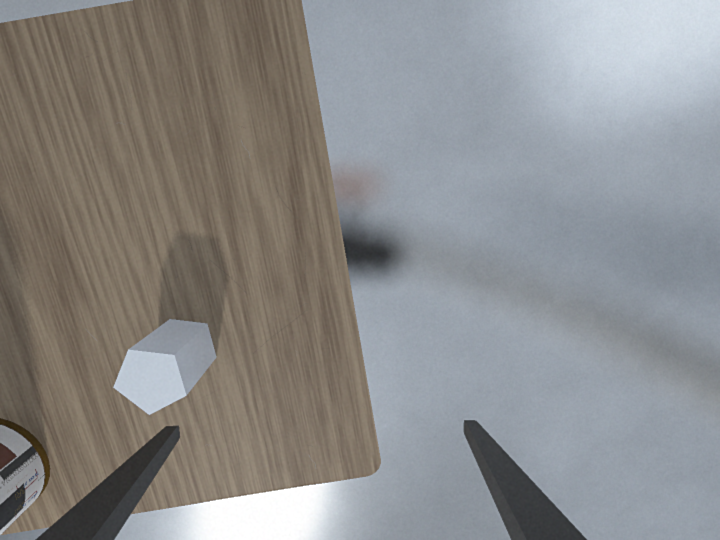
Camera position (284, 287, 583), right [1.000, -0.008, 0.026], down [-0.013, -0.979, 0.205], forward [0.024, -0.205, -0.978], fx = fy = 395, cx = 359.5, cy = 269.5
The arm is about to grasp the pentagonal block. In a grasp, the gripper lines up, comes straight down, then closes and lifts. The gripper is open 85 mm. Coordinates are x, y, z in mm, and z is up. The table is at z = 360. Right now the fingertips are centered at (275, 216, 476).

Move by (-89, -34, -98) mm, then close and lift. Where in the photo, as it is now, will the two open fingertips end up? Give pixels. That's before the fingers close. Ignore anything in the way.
(98, 382) and (252, 379)

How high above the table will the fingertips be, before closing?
18 mm

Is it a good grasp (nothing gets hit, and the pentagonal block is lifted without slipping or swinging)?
No.

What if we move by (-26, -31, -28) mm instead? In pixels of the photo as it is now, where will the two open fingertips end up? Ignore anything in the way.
(151, 461) and (373, 456)

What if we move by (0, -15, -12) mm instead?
(199, 450) and (451, 445)

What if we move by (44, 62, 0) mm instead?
(320, 219) and (632, 217)

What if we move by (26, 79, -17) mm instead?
(263, 157) and (543, 157)

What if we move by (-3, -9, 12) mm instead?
(154, 486) and (464, 479)

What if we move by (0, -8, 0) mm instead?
(182, 455) and (462, 450)

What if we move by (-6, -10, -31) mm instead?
(200, 406) and (423, 402)
